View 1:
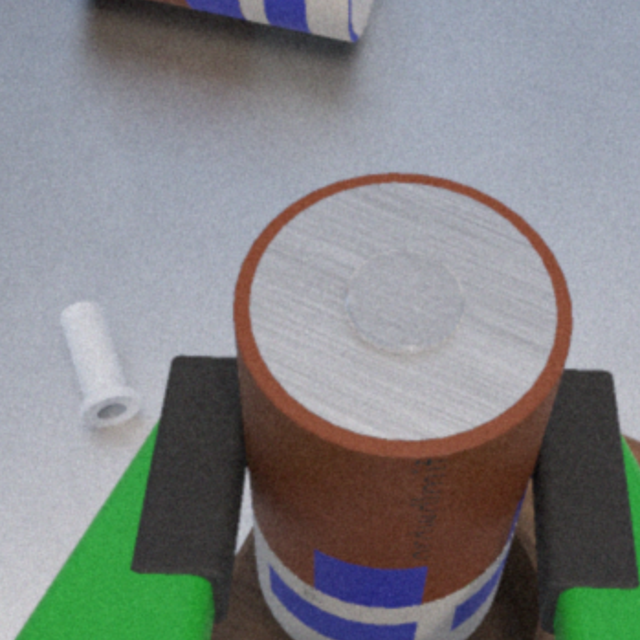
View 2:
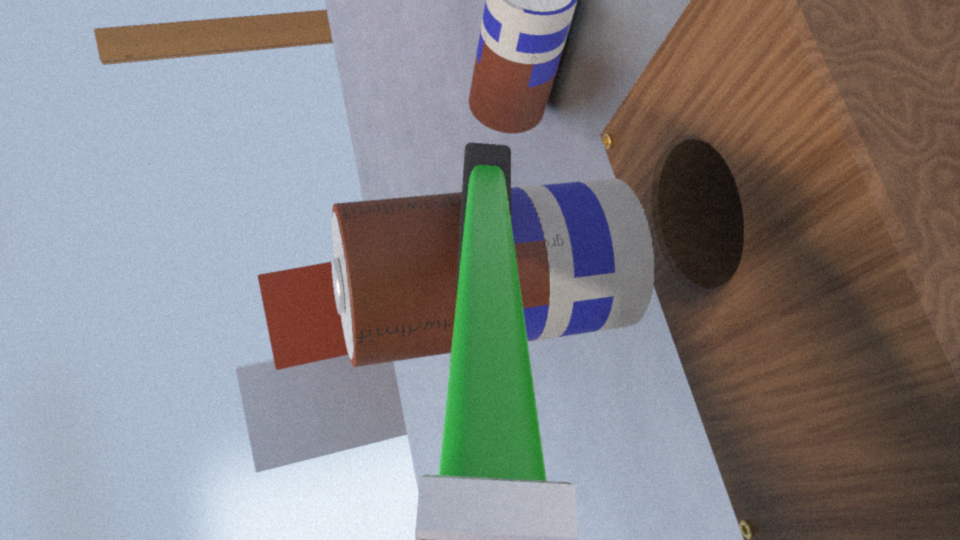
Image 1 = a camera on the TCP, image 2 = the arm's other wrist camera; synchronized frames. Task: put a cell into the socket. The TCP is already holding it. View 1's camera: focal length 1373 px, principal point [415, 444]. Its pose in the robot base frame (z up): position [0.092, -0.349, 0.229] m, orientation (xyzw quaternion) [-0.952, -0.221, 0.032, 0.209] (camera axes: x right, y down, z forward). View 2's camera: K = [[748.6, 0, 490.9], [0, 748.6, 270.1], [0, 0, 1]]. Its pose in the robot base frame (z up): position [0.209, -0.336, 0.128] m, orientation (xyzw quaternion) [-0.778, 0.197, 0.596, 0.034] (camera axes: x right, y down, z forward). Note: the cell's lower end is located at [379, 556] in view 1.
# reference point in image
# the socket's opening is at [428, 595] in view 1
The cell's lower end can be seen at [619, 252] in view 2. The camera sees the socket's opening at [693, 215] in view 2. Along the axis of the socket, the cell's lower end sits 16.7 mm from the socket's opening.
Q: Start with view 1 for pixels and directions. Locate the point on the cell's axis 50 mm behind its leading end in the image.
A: [398, 364]
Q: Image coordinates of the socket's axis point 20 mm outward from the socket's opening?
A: [434, 549]
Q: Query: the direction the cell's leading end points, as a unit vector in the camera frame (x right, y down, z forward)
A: [-0.06, 0.47, 0.88]
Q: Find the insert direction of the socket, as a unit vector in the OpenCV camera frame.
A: [-0.03, 0.41, 0.91]
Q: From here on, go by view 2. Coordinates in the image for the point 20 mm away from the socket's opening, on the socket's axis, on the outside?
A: [612, 230]
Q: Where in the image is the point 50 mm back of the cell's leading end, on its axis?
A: [396, 279]
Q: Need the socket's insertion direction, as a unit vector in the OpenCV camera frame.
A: [0.94, -0.18, 0.29]
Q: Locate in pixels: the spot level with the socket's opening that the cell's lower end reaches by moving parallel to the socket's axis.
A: [684, 239]
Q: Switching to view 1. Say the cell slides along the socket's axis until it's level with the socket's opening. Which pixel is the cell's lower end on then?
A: [378, 594]
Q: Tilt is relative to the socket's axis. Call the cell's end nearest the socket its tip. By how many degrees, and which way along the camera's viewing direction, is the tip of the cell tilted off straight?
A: 4° toward the camera
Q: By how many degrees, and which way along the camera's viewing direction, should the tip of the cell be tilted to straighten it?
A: 4° away from the camera
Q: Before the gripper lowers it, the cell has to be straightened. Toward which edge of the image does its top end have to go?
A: Left
